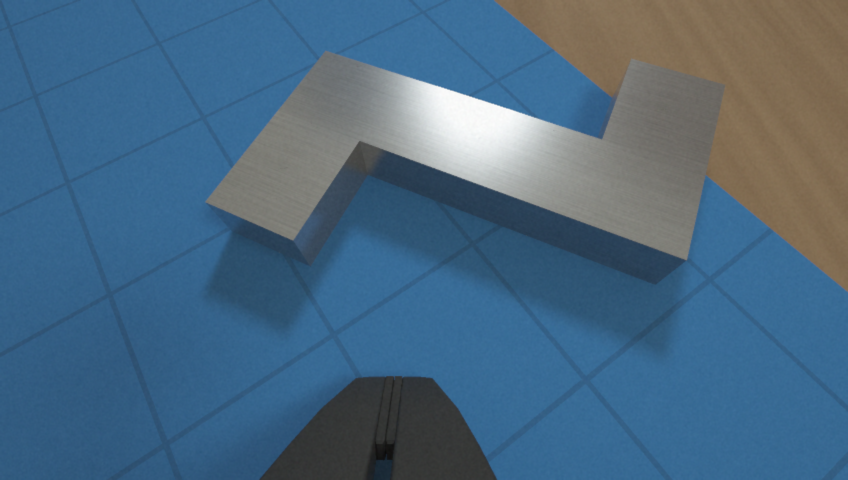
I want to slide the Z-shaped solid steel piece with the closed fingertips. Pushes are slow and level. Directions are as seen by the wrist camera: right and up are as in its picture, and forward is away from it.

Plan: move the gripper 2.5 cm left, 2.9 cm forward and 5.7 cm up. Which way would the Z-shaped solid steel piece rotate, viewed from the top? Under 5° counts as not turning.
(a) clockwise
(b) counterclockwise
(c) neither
a
